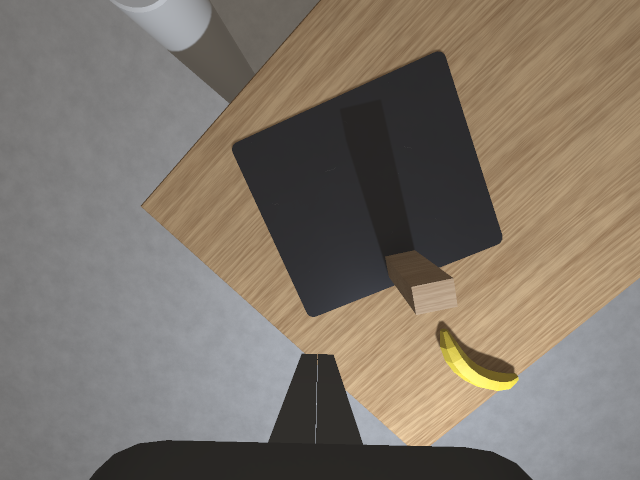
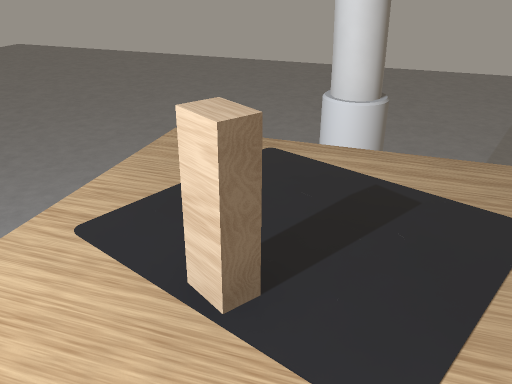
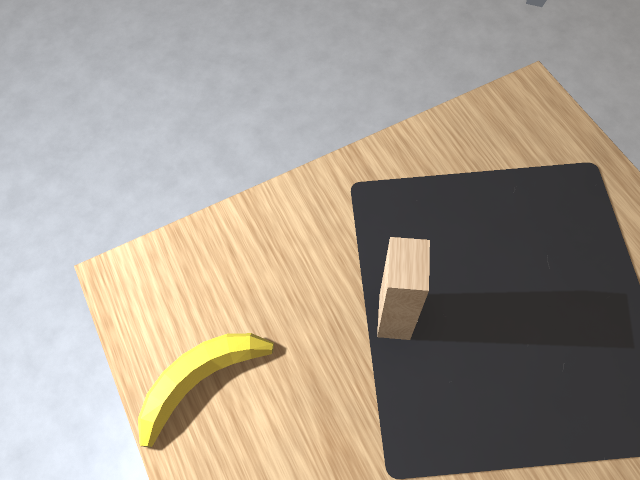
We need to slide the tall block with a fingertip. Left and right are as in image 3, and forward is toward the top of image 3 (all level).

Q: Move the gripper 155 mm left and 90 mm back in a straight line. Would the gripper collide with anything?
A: No.
